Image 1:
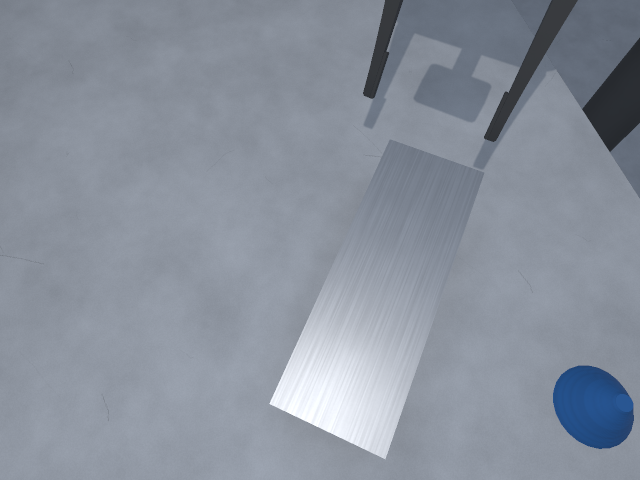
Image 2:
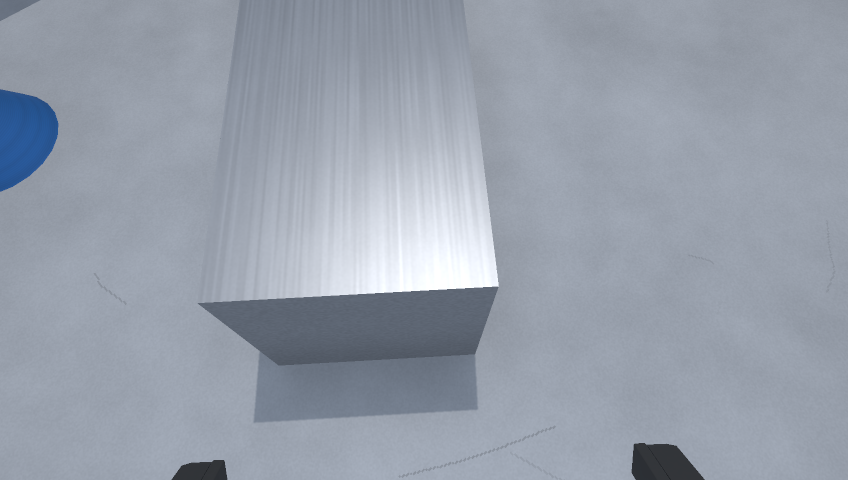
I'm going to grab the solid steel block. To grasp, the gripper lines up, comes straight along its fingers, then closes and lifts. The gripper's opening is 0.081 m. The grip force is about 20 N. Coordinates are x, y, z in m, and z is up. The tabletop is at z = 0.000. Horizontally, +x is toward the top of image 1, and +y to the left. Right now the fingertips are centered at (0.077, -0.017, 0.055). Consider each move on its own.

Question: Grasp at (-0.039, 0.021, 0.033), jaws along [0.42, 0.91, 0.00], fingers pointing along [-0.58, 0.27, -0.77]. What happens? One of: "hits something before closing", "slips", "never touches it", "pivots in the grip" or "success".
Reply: slips

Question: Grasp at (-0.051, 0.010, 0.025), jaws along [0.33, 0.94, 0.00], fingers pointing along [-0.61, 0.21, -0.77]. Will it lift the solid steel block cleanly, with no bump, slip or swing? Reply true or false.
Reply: false

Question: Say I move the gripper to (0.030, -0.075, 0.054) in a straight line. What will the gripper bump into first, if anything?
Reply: Nothing

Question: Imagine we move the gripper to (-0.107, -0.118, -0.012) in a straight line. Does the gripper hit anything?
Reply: Yes
